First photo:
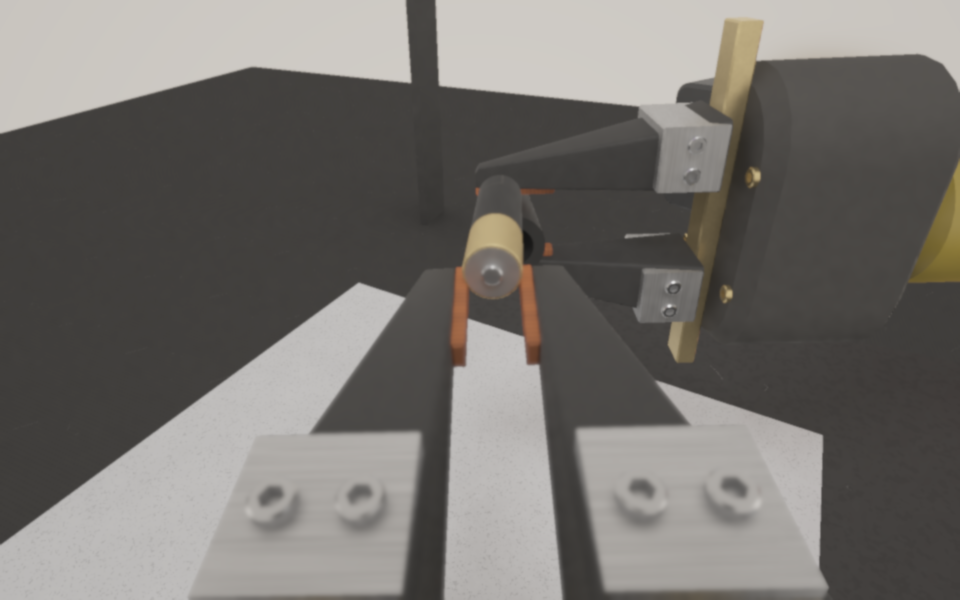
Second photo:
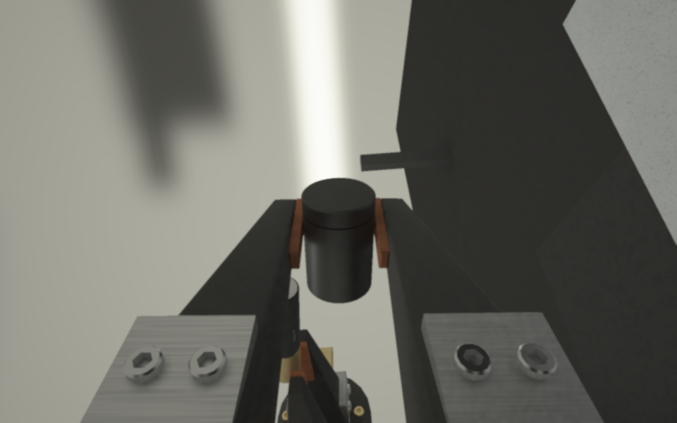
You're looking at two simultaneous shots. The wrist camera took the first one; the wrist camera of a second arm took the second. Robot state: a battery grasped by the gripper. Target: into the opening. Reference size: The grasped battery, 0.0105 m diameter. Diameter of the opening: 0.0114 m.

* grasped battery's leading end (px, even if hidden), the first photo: [499, 195]
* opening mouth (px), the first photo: [512, 247]
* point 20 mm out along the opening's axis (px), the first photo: [521, 283]
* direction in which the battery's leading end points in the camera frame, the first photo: [0.06, -0.47, 0.88]
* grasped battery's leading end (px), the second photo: [281, 287]
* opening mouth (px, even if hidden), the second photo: [339, 280]
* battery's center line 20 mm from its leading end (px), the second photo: [283, 329]
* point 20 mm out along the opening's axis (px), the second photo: [339, 330]
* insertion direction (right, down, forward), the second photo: [-0.01, -0.86, -0.51]
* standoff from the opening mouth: 6 mm
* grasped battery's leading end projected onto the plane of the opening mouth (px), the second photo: [279, 272]
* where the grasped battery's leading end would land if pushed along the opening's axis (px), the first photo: [497, 187]
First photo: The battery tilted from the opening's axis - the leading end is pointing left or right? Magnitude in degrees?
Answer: 6° right
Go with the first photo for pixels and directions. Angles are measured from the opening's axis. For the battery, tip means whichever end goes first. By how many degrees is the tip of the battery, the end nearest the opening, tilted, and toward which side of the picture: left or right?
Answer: 6° to the right
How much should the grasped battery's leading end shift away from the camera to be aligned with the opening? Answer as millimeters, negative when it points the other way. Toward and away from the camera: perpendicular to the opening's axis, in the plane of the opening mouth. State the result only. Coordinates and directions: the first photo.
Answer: 17
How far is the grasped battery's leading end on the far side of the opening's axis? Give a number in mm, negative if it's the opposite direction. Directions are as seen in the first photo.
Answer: -17
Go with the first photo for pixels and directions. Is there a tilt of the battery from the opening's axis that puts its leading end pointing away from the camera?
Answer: yes
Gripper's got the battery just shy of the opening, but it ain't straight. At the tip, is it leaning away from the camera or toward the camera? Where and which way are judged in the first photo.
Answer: Away
